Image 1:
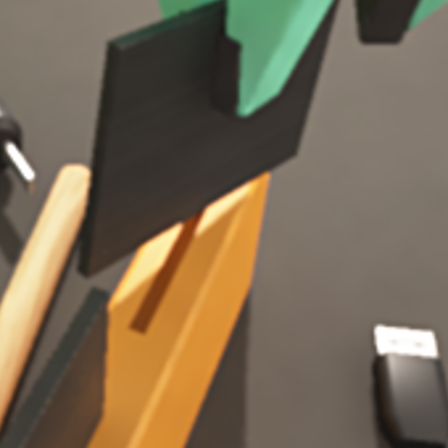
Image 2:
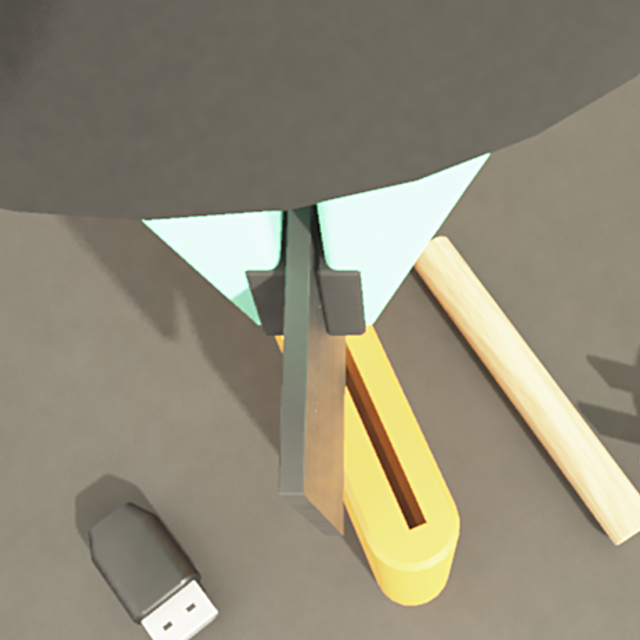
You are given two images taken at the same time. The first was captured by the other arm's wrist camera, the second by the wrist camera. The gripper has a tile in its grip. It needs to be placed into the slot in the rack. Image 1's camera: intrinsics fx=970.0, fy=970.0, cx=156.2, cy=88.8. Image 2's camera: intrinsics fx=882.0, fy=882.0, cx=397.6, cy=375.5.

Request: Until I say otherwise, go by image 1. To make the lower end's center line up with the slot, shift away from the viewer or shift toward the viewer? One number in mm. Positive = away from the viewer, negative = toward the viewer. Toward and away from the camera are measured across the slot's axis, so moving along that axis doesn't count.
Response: +1.3
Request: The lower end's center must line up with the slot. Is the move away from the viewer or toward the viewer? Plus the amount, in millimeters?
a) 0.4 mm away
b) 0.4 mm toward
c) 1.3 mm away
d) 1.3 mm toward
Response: c
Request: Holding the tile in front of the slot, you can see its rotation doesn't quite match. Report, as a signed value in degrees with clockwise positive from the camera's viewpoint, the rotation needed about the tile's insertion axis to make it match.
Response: -23 degrees
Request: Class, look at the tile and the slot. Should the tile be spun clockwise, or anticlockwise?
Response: anticlockwise
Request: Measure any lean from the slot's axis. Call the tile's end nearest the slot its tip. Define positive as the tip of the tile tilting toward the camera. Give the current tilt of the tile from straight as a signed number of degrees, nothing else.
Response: 4
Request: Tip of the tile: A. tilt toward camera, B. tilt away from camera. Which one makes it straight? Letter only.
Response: B
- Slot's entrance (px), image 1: (194, 218)
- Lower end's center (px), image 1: (197, 207)
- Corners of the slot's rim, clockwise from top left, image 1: (232, 128), (246, 132), (144, 334), (127, 328)
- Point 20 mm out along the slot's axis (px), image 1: (202, 148)
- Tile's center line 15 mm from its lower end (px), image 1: (209, 152)
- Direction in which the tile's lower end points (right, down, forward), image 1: [-0.14, 0.83, 0.53]
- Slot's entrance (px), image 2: (345, 362)
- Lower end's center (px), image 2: (337, 350)
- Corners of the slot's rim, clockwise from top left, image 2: (274, 222), (290, 216), (427, 522), (409, 530)
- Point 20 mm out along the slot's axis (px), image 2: (337, 318)
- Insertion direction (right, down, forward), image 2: [0.01, 0.36, 0.93]
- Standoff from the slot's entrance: 4.5 mm
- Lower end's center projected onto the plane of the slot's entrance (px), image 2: (339, 359)
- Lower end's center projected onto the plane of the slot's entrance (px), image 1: (196, 222)
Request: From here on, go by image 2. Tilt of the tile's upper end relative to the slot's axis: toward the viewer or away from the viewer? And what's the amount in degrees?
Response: 5° toward
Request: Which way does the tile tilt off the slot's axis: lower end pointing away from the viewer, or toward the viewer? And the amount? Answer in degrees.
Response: 5° away
